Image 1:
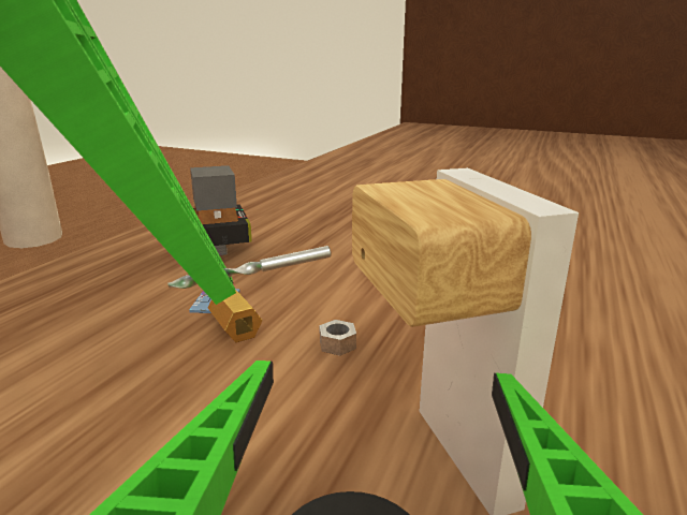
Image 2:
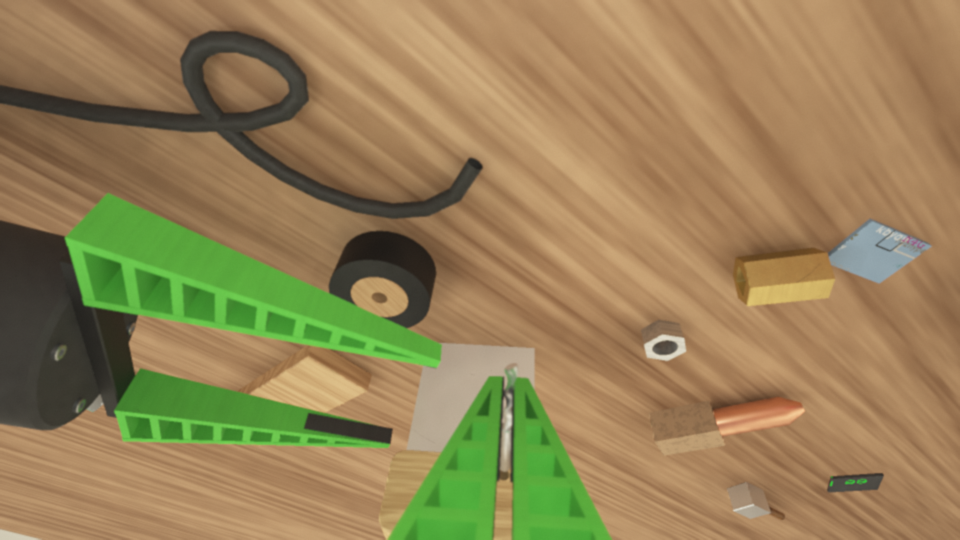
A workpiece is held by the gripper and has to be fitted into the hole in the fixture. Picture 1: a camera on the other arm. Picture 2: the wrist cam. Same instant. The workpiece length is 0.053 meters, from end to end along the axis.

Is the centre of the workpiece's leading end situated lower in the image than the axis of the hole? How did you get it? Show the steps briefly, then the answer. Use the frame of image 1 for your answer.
Leading end at (329, 251), hole at (363, 254)
Gap along the axis ≈ 12.1 mm
Pushed straight in, it lands at (363, 247)
Its miss has a component of 6.4 px up in the image
Scale that way ≈ 2.85 px/mm
Offset = 6.4 / 2.85 = 2.2 mm
So: No
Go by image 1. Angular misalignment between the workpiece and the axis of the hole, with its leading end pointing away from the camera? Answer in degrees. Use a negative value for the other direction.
-3
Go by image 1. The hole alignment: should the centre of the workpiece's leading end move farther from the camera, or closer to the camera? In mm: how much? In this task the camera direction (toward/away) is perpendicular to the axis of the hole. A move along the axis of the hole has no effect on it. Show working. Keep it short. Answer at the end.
Image 1: leading end at (329, 251), hole at (363, 254)
Image 2: leading end at (504, 466), hole at (503, 474)
Let g be the gap along the axis, d the offset away from image 1's camera, and s the offset downward in image 1
s ≈ -2.2 mm
In image 1 it looks 11.2 mm out along the axis: 0.95 g + 0.32 d = 11.2
In image 2 it looks 0.2 mm across the axis (right is positive): 0.91 d - 0.41 s = 0.2
Solving: g = 12.0 mm, d = -0.8 mm
So: Farther, 0.8 mm
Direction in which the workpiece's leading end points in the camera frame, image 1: [0.95, -0.20, 0.25]
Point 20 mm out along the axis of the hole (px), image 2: (505, 450)
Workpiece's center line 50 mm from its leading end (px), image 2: (510, 373)
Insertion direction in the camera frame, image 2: [0.01, 0.73, 0.68]
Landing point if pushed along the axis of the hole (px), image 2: (503, 481)
